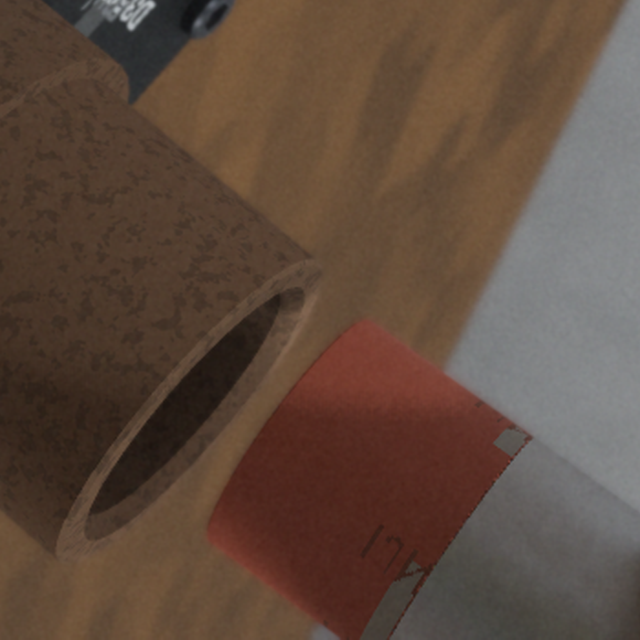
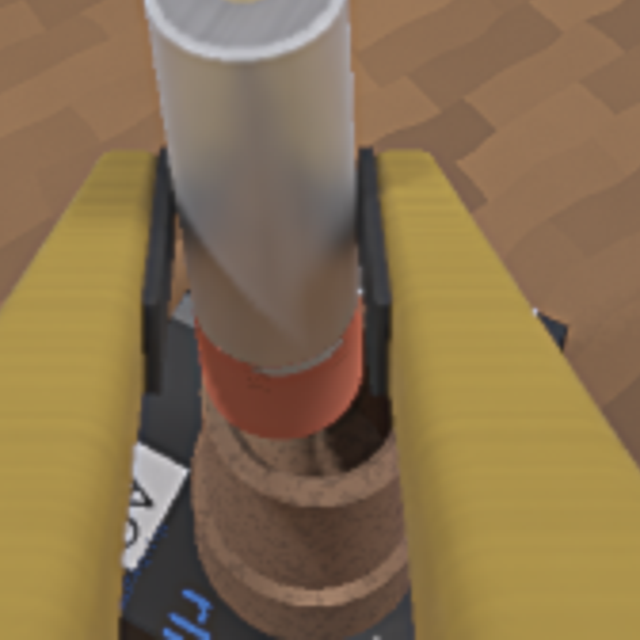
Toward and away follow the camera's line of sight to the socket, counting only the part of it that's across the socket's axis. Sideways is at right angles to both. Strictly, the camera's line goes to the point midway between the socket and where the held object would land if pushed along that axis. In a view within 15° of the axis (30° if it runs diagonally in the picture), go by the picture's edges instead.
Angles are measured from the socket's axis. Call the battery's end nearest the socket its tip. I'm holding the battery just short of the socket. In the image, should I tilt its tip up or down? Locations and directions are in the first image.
Up
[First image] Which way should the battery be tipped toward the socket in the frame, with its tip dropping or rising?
rising
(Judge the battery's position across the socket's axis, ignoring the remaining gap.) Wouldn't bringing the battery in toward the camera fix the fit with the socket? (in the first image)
No
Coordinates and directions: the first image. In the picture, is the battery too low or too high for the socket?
It's too high in the picture.
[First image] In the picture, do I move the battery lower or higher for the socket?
Move it lower in the picture.
